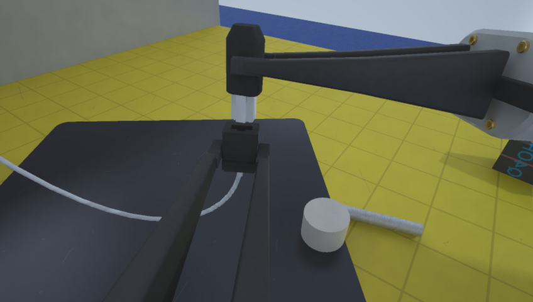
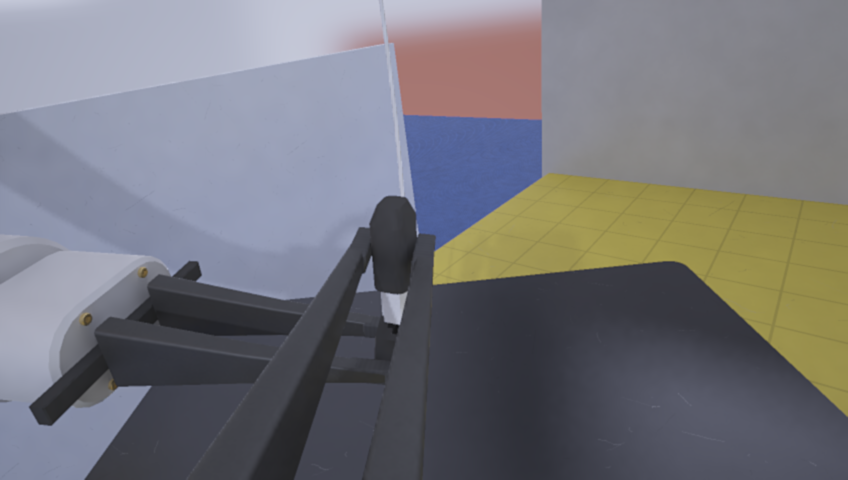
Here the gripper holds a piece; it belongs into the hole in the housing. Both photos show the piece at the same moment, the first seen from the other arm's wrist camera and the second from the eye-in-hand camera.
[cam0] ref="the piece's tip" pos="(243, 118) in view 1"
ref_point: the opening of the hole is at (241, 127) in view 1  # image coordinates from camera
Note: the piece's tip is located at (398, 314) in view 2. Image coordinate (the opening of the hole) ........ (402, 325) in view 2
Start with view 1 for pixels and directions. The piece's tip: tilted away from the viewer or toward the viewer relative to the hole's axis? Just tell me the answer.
away
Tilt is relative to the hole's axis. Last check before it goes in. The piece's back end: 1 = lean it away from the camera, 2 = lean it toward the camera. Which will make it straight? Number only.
1
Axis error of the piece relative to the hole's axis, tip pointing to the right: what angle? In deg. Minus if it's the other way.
+0.7
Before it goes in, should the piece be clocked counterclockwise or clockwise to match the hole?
counterclockwise
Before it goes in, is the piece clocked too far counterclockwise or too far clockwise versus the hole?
clockwise
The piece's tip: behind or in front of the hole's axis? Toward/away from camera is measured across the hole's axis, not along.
in front
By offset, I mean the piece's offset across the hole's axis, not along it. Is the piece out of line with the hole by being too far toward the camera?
Yes
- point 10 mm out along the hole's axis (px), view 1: (242, 109)
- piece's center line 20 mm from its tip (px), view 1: (244, 82)
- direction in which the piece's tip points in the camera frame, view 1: [-0.06, 0.86, 0.51]
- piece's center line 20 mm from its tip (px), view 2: (395, 269)
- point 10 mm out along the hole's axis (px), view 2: (404, 304)
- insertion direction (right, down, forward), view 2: [-0.08, 0.87, 0.49]
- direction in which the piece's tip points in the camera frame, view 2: [0.02, 0.88, 0.48]
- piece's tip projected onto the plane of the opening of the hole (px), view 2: (397, 326)
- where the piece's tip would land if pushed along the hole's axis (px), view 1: (243, 128)
